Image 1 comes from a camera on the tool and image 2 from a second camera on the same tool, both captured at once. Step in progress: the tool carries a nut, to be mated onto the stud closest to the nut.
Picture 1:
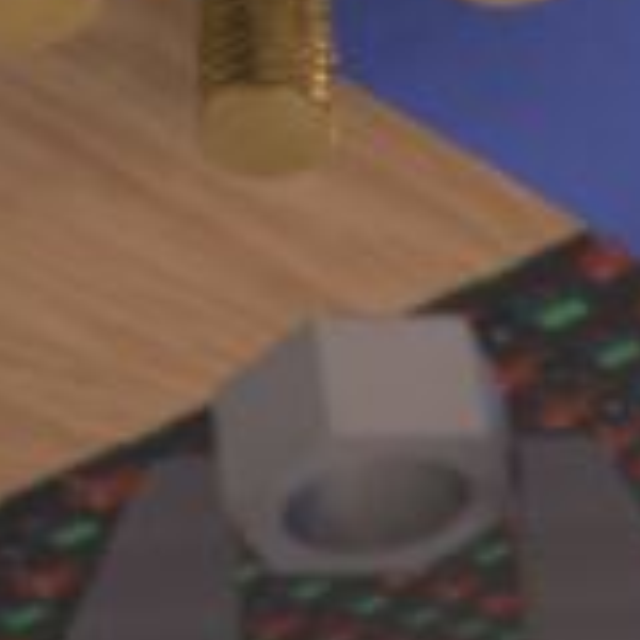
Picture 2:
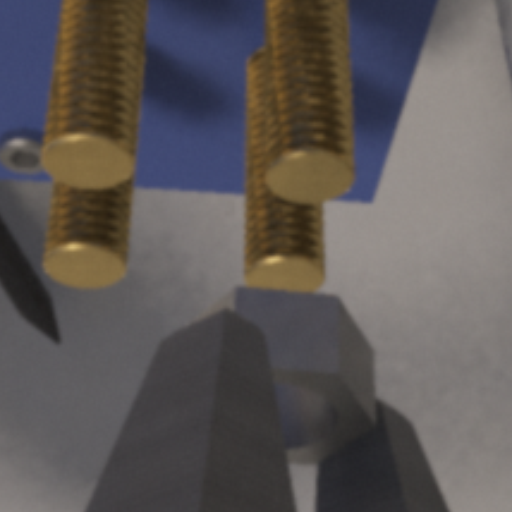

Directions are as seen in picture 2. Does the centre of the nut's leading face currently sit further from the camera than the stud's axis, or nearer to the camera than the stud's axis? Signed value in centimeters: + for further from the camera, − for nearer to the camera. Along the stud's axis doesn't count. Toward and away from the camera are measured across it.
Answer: -0.25
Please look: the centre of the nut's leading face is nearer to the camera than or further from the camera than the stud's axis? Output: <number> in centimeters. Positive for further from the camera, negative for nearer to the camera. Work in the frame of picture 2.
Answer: -0.25
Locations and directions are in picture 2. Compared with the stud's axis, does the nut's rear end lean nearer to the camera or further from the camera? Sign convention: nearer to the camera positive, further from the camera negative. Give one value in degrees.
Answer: 6
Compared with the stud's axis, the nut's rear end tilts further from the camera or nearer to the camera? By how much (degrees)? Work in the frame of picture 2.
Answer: 6 degrees nearer
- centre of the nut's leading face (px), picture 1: (358, 384)
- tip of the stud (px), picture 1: (266, 137)
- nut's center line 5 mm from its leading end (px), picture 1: (377, 504)
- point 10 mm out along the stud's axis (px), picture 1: (269, 337)
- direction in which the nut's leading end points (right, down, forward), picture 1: [-0.15, -0.73, 0.67]
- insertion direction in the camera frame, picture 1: [-0.05, -0.72, 0.70]
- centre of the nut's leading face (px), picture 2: (276, 336)
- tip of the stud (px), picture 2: (310, 179)
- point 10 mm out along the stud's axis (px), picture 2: (313, 319)
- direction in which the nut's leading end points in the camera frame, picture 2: [0.02, -0.70, 0.71]
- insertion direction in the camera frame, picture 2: [-0.01, -0.77, 0.64]
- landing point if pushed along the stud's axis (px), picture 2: (276, 157)
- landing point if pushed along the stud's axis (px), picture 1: (345, 131)
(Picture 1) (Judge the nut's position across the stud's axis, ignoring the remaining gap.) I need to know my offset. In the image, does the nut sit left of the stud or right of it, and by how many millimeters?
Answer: Right of it, 3.3 mm
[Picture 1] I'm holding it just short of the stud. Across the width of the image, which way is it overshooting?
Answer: To the right.
